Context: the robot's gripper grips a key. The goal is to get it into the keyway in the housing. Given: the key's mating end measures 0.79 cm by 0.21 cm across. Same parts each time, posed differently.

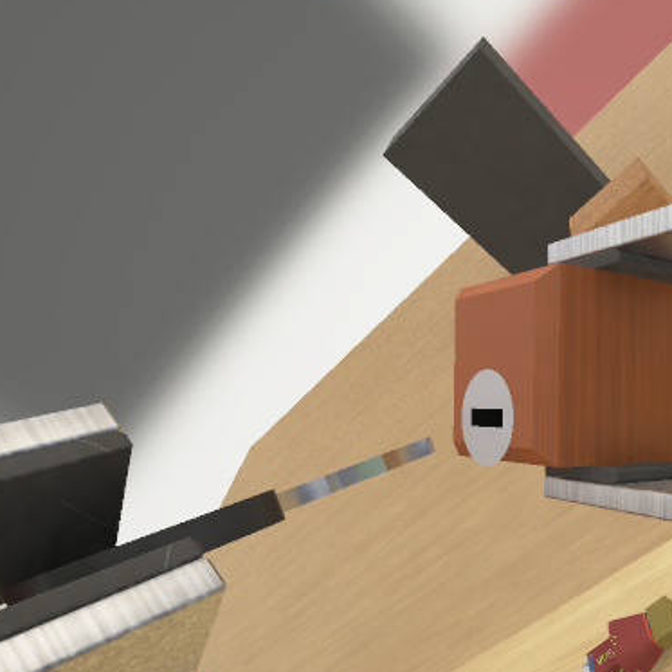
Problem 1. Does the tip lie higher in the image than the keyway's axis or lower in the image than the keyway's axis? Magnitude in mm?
3.8 mm lower

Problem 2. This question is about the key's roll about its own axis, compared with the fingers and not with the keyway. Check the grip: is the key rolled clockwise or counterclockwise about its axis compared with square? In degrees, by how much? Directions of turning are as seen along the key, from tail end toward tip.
28° clockwise

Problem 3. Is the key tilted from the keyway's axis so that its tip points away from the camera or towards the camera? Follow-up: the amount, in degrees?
14° away

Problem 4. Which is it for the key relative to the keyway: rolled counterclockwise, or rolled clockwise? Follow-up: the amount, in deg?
14° counterclockwise

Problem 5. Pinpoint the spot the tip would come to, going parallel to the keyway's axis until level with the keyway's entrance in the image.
(493, 444)

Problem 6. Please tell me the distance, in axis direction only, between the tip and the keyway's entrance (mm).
10.2

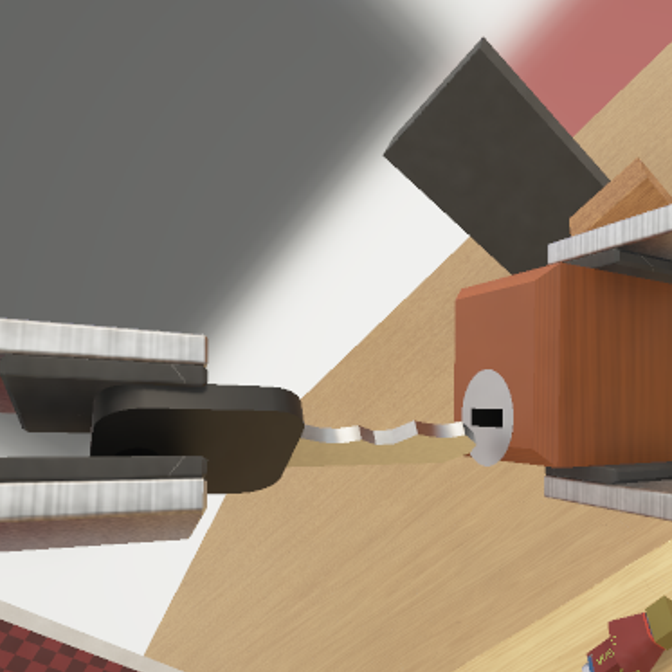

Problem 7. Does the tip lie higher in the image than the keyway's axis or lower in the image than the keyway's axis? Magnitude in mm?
3.5 mm lower

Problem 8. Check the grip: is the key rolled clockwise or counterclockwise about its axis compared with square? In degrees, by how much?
15° counterclockwise

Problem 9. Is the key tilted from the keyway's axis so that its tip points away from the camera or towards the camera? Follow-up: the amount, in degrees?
2° towards

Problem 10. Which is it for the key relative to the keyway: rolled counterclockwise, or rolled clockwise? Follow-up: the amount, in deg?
33° counterclockwise

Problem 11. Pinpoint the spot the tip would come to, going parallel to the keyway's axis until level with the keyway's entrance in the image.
(486, 442)

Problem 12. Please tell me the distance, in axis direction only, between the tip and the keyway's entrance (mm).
2.4

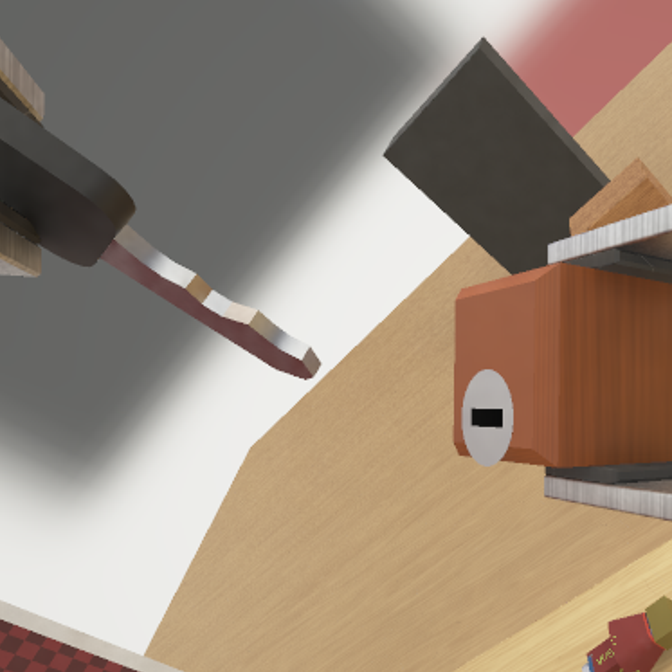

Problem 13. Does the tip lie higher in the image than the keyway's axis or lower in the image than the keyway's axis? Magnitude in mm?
5.5 mm higher

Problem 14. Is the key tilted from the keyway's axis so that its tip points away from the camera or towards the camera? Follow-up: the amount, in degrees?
1° away

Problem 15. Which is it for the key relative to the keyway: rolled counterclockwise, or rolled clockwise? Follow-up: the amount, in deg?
8° counterclockwise

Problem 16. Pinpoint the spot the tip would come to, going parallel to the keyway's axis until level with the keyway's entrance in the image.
(478, 379)

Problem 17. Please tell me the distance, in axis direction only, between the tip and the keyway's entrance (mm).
23.5

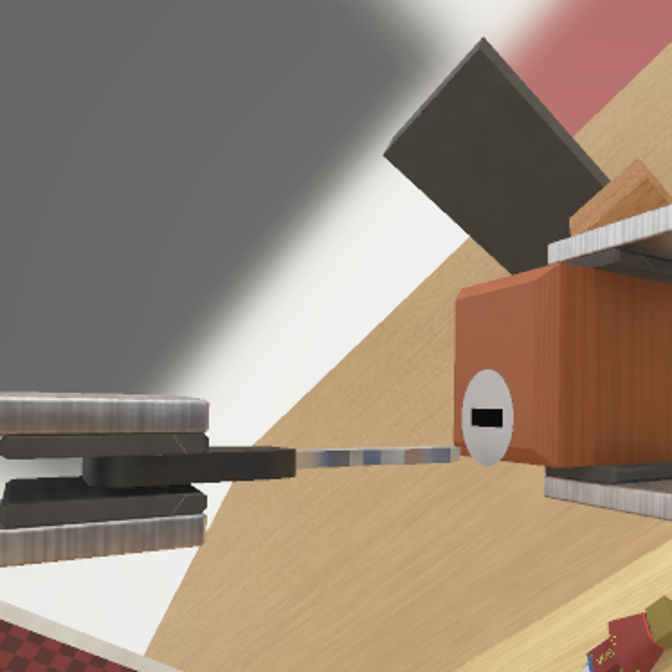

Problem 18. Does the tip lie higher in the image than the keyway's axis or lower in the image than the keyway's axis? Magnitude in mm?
5.1 mm lower

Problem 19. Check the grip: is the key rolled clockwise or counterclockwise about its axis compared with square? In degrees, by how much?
3° counterclockwise

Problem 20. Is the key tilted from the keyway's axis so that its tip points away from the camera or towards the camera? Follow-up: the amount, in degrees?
0°

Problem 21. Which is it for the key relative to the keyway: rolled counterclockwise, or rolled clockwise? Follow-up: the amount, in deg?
1° counterclockwise

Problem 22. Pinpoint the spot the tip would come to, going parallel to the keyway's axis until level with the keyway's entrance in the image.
(471, 453)

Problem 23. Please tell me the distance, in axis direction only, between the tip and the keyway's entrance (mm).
2.7

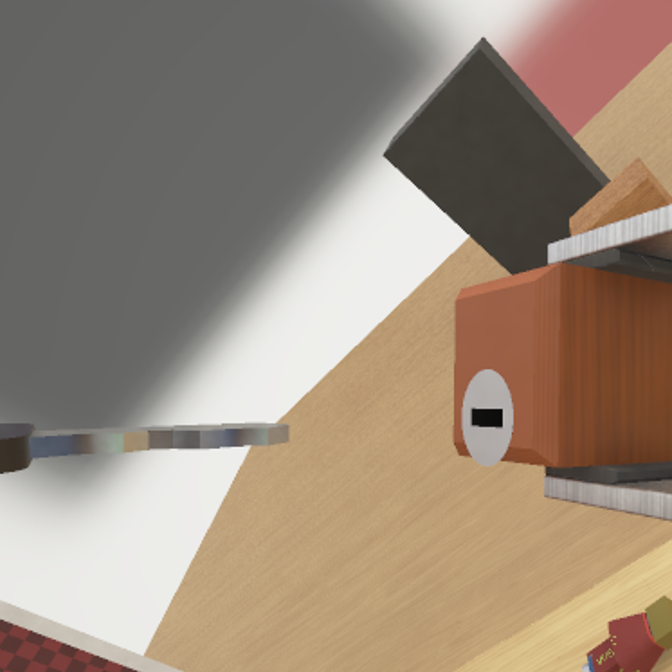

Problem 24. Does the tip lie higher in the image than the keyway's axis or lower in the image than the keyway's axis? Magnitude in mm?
1.9 mm lower

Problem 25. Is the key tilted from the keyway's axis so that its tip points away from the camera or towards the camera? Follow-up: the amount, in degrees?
3° towards

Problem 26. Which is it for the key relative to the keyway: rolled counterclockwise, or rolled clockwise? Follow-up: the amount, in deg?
3° clockwise

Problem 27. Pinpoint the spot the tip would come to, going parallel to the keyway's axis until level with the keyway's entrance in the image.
(473, 430)

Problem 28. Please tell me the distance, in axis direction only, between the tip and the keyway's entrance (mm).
26.2

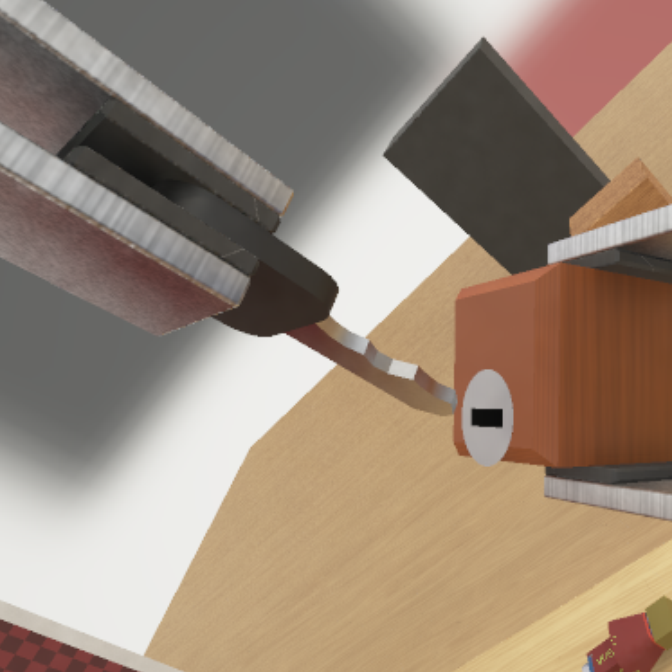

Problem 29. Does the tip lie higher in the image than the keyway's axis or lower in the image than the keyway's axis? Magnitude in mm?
1.2 mm higher

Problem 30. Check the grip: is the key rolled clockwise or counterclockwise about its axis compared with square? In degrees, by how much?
0°

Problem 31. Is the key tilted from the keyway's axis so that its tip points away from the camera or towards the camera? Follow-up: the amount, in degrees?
10° away

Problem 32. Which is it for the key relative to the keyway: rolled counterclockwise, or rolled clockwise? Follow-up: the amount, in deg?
8° counterclockwise

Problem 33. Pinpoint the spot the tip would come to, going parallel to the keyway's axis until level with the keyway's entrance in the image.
(480, 409)

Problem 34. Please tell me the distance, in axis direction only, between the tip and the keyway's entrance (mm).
5.0

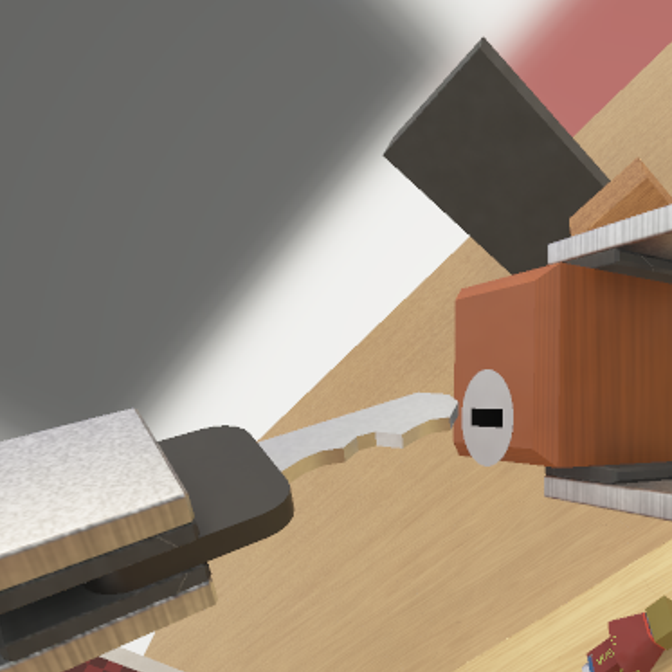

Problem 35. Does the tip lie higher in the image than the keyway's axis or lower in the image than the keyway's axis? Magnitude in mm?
1.8 mm higher

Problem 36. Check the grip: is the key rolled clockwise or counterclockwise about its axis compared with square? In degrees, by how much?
0°

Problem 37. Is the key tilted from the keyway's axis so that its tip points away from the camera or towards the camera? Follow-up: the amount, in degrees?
1° towards

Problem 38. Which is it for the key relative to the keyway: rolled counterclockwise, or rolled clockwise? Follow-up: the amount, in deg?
26° clockwise

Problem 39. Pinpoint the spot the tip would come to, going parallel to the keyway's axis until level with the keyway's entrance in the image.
(494, 405)

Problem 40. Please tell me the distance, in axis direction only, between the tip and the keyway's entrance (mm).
6.6

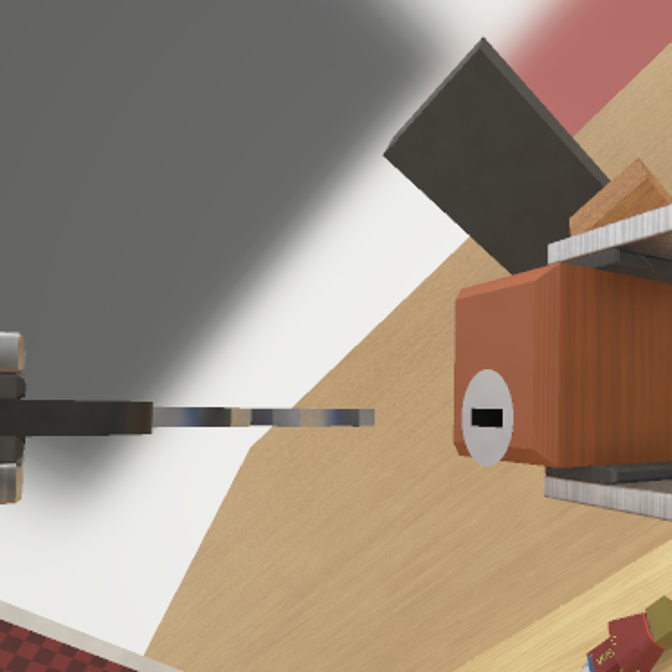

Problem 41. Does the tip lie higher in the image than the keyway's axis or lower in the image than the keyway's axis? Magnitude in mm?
0.0 mm

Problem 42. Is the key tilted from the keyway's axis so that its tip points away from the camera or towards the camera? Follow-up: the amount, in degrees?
0°

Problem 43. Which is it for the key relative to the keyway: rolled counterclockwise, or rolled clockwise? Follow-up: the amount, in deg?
0°

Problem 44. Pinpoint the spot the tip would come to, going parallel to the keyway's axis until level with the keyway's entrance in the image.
(486, 417)

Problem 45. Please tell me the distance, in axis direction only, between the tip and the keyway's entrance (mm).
17.1
